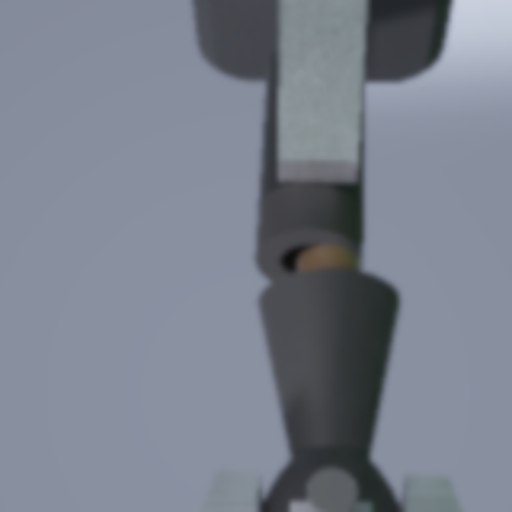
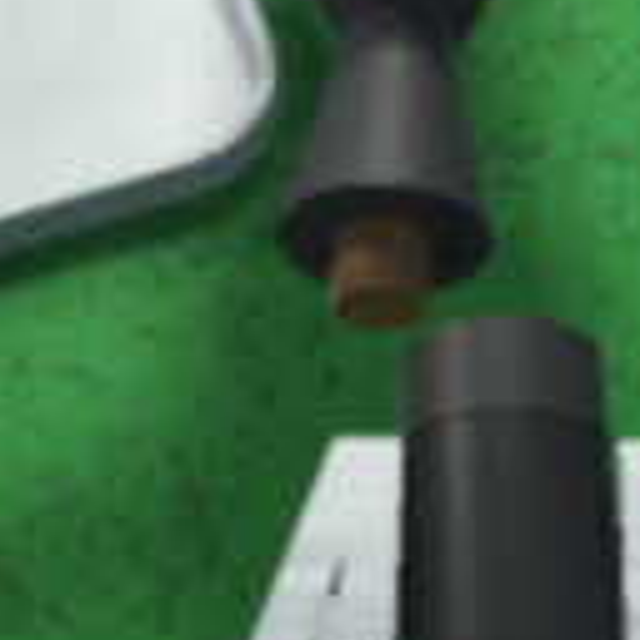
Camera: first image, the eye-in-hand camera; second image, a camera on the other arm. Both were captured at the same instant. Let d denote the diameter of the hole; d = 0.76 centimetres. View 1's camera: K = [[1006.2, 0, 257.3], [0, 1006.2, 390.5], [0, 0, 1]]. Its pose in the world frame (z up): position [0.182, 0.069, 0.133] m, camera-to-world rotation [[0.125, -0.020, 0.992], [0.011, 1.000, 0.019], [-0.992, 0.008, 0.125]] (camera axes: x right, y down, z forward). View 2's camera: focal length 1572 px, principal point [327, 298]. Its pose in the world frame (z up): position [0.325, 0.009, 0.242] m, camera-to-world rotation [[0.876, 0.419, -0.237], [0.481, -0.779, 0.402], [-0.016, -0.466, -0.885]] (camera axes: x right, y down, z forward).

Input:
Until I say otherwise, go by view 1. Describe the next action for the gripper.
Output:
Swing the held object's tail end 4° closer to the camera, pivoting on its tip. Shift the held object 2.4 mm left and 8.5 mm farther from the camera. Then guide it straight in.
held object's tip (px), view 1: [328, 260]
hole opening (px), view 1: [309, 261]
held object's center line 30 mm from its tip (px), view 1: [330, 505]
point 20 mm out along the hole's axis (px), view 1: [304, 401]
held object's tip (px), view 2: [379, 309]
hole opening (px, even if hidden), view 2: [500, 360]
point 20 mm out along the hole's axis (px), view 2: [488, 124]
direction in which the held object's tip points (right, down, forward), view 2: [-0.08, 0.87, -0.48]
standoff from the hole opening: 5.6 mm
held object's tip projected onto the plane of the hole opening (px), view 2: [380, 379]
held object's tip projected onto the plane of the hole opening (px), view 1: [329, 221]

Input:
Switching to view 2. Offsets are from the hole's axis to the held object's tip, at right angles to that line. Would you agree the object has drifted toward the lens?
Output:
No

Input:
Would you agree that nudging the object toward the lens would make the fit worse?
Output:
No

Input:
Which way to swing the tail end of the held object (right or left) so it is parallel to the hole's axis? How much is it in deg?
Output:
left, 4°
